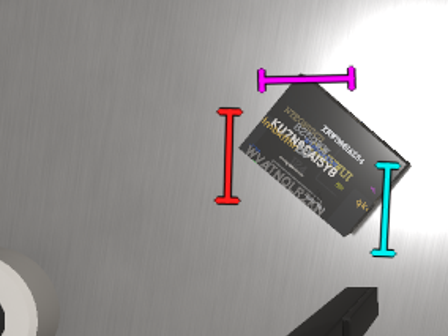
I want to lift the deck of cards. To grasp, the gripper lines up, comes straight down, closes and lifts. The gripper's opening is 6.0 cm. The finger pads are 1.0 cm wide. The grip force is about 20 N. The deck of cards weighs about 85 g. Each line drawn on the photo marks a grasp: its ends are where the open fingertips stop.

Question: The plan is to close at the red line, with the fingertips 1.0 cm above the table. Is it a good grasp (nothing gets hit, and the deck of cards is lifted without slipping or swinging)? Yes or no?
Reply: No
